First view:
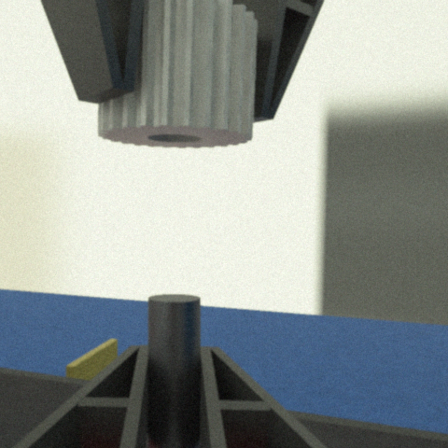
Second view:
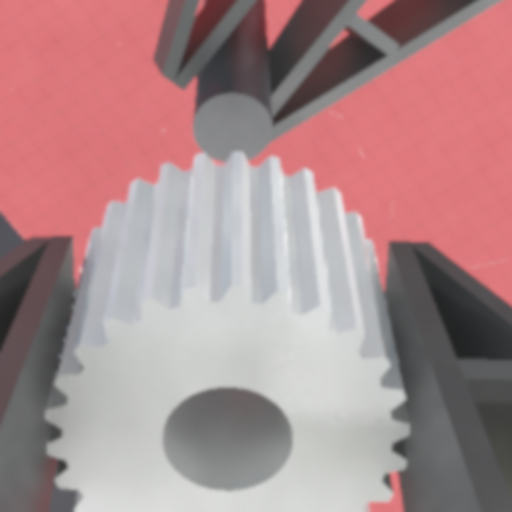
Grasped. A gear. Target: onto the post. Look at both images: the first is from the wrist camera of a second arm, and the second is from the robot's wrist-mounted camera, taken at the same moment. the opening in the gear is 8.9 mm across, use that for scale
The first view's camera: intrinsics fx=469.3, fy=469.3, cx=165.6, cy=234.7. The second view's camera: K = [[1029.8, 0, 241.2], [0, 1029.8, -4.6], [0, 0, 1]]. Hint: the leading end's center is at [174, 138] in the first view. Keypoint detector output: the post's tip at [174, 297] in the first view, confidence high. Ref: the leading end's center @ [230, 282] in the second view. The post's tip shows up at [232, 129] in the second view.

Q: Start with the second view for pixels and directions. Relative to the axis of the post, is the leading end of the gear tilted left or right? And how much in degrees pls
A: 0°
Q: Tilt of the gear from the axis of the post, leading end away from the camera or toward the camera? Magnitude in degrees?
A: 3° away
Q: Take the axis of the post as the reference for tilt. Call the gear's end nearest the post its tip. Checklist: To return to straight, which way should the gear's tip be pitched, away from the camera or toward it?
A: The tip should be pitched 3° toward the camera.
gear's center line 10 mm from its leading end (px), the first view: [176, 75]
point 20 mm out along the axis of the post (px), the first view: [174, 174]
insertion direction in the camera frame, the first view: [0.00, 1.00, 0.02]
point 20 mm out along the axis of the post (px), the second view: [230, 241]
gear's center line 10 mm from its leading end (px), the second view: [228, 362]
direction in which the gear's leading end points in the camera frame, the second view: [0.00, -0.34, 0.94]
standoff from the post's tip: 25.8 mm
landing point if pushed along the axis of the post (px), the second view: [232, 128]
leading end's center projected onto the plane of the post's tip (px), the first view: [174, 297]
